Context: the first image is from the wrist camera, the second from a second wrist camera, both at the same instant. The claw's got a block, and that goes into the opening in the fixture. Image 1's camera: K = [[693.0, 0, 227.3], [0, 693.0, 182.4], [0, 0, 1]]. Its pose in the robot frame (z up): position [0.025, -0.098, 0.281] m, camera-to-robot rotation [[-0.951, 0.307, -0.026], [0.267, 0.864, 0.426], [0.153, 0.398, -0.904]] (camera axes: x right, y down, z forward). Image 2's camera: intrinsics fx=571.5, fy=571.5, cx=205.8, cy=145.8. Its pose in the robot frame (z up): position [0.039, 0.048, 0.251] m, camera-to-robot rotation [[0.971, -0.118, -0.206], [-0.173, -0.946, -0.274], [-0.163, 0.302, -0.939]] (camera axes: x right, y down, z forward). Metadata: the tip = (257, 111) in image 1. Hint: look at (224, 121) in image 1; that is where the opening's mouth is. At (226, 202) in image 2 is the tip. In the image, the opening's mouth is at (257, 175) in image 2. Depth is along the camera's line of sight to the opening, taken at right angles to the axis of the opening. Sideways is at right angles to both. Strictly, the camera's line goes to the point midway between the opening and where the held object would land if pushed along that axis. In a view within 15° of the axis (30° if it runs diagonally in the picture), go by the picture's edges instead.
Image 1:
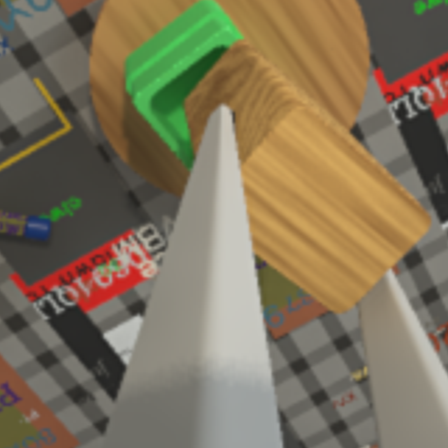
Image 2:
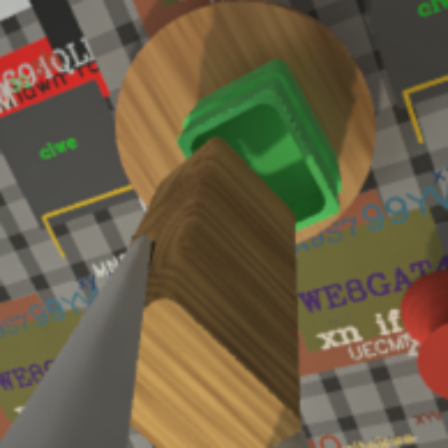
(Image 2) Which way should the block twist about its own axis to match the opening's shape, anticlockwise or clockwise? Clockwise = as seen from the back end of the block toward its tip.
clockwise

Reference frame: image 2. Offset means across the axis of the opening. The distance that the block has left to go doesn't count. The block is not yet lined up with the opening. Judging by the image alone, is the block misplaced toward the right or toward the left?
Toward the left

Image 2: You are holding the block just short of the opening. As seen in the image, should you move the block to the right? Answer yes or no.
Yes

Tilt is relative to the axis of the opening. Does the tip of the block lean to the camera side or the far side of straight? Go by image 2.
It leans to the camera side, by 3°.

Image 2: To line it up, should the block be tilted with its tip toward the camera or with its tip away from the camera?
Tilt it 3° with its tip away from the camera.

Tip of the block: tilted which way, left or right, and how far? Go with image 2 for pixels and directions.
3° to the left

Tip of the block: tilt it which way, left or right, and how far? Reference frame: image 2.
3° to the right

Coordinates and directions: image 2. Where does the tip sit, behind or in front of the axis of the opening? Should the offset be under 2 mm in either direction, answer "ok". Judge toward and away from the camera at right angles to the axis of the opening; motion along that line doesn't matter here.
behind

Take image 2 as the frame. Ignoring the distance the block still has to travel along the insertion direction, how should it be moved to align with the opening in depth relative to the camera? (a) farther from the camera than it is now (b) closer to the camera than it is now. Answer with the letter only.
b

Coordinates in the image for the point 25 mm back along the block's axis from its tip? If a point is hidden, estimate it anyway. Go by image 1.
(270, 133)

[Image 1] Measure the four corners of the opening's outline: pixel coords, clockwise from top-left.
(142, 102), (225, 38), (300, 140), (222, 197)

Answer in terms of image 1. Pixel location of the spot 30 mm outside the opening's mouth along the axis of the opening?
(239, 154)

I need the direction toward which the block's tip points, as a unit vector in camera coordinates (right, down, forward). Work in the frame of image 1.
[-0.11, -0.35, 0.93]

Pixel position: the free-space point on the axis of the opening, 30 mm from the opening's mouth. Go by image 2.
(249, 210)

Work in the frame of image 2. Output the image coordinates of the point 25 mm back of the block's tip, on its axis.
(218, 241)

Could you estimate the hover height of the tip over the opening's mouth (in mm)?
11.2 mm

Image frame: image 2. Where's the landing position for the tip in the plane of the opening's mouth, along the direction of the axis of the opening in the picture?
(230, 189)

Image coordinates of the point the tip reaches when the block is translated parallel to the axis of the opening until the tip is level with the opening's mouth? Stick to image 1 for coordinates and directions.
(250, 100)
